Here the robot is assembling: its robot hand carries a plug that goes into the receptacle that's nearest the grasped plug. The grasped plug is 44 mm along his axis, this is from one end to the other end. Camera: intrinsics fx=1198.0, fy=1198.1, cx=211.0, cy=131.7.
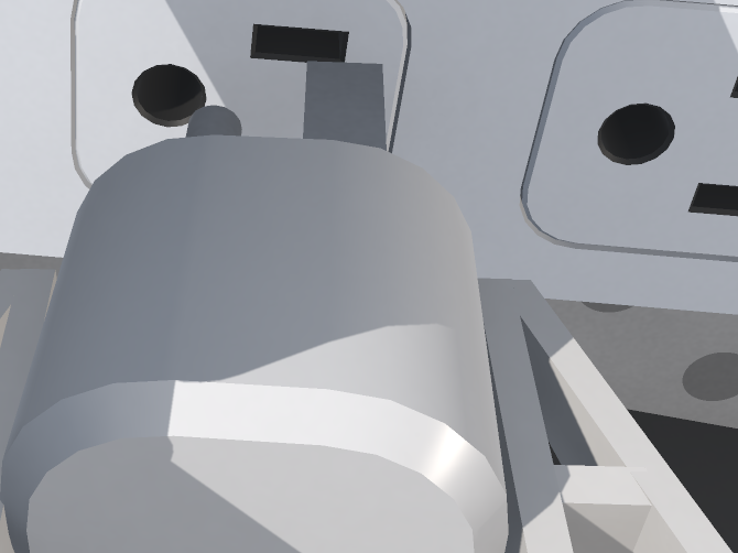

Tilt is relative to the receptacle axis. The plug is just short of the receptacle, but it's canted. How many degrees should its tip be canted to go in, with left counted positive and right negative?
+2°
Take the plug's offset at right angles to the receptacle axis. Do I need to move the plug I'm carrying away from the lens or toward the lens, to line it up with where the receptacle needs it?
I need to move it toward the lens.
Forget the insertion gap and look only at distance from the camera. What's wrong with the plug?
Too far from the camera.
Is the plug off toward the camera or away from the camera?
away from the camera
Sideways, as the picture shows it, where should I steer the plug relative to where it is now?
Further left
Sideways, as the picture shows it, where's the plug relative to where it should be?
Too far right
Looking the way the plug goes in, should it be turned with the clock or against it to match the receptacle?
With it
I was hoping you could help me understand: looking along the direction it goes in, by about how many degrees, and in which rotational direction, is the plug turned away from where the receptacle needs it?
4° counterclockwise
